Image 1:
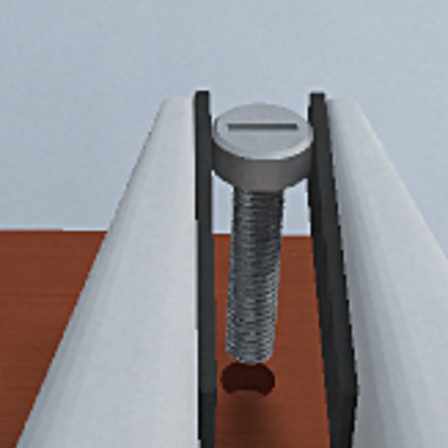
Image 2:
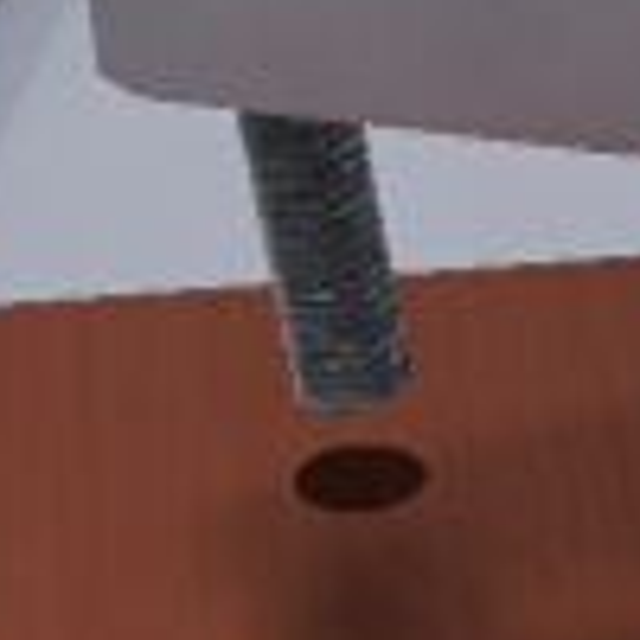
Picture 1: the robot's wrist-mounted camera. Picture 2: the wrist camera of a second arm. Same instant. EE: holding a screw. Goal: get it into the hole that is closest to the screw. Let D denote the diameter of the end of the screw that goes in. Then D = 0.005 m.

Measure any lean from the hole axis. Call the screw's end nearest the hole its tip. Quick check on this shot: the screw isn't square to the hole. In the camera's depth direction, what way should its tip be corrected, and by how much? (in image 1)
Away from the camera, 6.0°
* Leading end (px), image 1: (249, 349)
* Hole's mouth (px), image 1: (247, 379)
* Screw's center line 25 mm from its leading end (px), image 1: (261, 139)
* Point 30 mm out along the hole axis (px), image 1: (259, 151)
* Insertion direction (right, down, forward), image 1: [0.00, 0.80, 0.60]
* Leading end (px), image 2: (354, 383)
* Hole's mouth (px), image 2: (360, 477)
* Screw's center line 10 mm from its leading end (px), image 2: (309, 164)
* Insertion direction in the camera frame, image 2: [0.00, 0.80, 0.59]
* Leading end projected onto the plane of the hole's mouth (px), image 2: (362, 477)
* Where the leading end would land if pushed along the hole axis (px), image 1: (247, 380)
